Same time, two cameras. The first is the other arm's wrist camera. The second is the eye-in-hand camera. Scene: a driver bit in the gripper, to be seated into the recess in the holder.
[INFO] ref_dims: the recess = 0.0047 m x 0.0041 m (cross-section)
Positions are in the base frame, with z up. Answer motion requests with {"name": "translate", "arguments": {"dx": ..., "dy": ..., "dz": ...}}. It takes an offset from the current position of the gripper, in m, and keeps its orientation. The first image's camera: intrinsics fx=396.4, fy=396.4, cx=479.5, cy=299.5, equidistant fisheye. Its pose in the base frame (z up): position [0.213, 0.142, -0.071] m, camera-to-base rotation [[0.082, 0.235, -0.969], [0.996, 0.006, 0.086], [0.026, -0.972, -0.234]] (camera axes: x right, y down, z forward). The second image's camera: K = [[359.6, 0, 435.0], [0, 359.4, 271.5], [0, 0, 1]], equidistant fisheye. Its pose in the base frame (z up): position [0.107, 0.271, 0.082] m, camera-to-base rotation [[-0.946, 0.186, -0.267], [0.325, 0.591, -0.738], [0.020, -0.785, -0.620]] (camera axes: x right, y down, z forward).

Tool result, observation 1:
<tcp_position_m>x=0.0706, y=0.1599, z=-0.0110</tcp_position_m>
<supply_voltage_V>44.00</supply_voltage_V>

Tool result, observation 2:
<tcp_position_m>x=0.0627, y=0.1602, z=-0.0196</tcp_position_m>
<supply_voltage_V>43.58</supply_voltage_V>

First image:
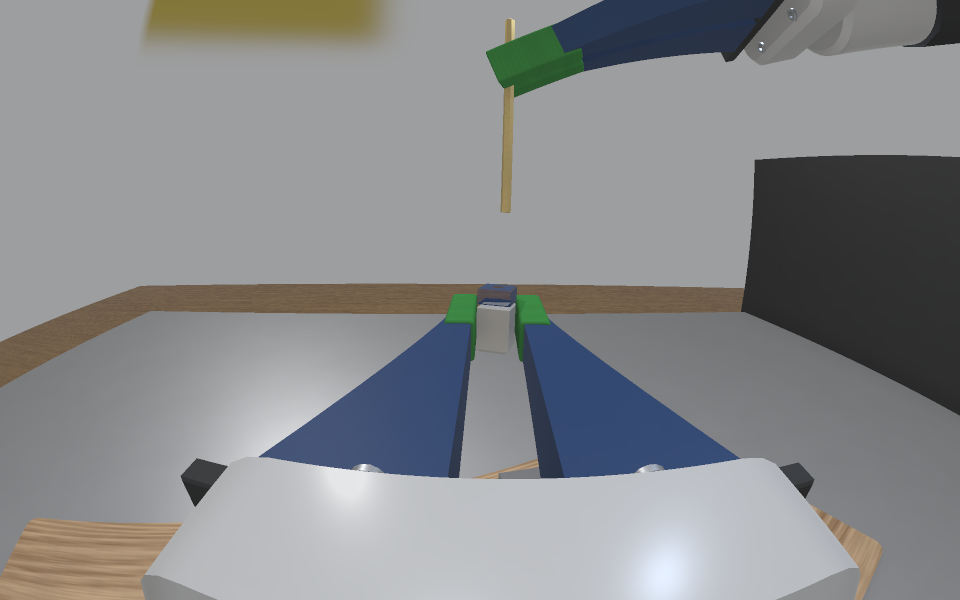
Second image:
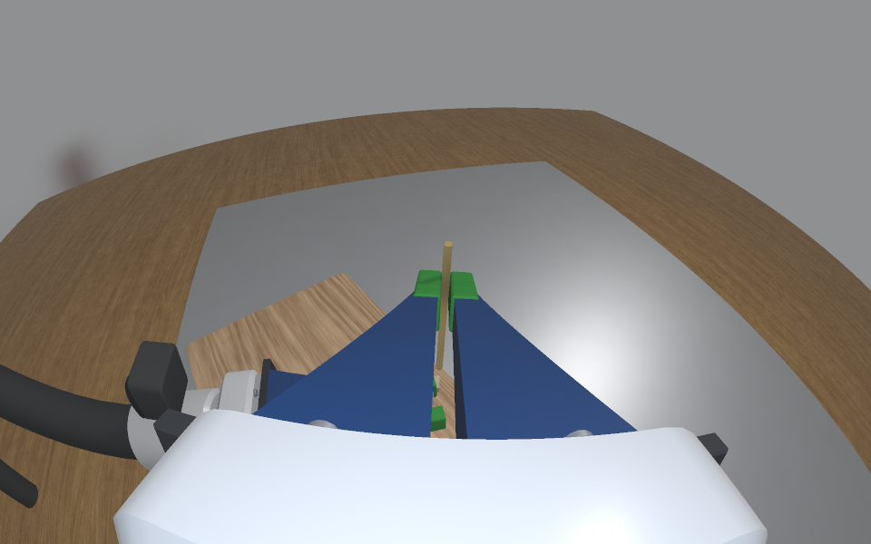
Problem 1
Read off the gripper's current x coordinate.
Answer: 0.0627 m
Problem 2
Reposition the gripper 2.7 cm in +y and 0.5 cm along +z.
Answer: {"name": "translate", "arguments": {"dx": 0.0000, "dy": 0.0270, "dz": 0.0050}}
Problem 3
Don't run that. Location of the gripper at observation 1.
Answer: x=0.0706, y=0.1599, z=-0.0110
